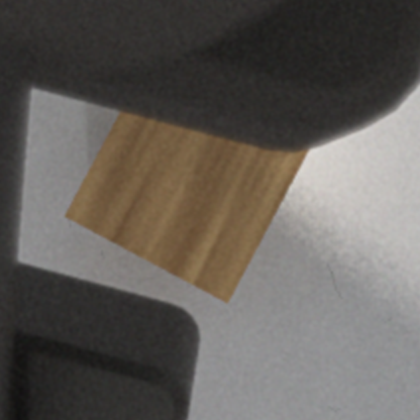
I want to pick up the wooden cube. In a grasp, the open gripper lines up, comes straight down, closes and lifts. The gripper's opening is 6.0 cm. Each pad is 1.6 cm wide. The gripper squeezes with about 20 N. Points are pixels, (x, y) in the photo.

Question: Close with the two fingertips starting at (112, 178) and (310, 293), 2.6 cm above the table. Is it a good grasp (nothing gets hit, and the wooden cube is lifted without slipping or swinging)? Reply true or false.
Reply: false
